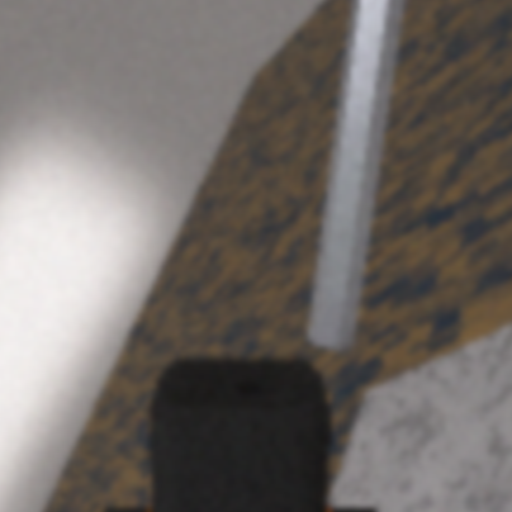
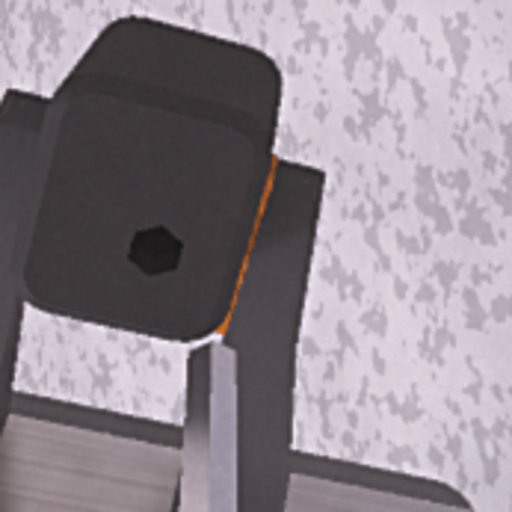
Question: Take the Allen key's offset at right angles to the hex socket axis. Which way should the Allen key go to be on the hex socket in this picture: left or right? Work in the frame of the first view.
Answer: left
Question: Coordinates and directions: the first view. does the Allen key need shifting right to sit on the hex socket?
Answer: no
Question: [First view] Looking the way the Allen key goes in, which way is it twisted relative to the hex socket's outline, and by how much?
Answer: Counterclockwise, 12.9°
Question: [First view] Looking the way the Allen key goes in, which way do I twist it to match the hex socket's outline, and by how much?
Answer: Clockwise, 12.9°
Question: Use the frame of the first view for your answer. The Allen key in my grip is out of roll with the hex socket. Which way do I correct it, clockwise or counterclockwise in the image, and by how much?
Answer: Clockwise, by 12.9°.
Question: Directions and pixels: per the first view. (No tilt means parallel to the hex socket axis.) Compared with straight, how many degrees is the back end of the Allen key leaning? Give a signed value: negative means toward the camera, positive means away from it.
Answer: -4.7°
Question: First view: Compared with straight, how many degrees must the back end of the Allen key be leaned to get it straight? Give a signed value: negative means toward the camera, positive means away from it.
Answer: +4.7°
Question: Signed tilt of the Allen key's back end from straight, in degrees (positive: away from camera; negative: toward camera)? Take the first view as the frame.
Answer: -4.7°
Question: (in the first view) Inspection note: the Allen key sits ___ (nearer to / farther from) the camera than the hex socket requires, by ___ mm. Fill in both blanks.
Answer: Nearer to, 6.3 mm
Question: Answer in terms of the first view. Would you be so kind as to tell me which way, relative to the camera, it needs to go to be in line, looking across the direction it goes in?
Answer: Away from the camera
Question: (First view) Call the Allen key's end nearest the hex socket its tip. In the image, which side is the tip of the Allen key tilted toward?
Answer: Left
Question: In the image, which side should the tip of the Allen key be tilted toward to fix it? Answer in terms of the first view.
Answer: Right
